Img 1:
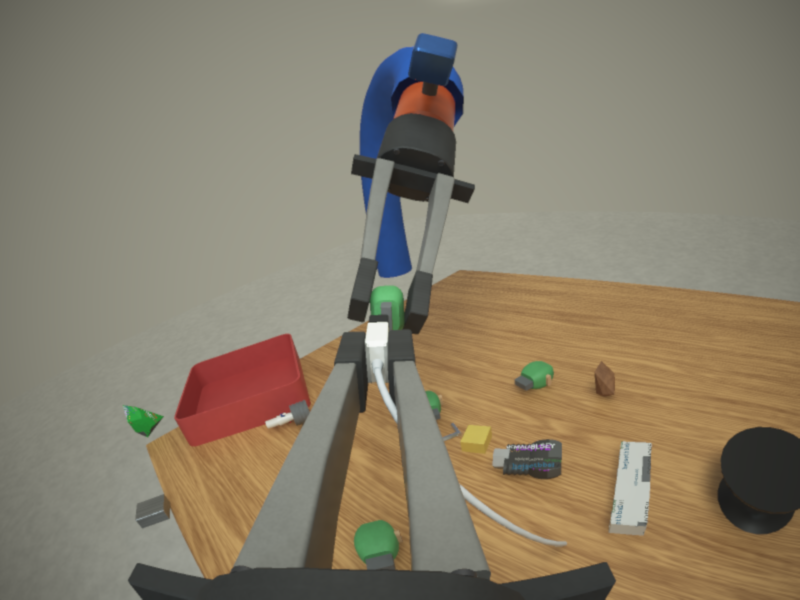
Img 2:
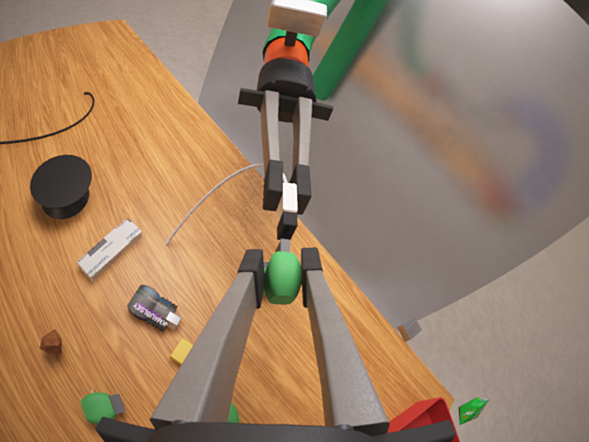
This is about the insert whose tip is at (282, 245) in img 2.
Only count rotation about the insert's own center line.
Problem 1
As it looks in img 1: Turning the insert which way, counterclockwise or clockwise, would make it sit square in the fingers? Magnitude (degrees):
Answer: 16° clockwise

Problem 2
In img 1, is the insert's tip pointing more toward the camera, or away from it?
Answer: Toward
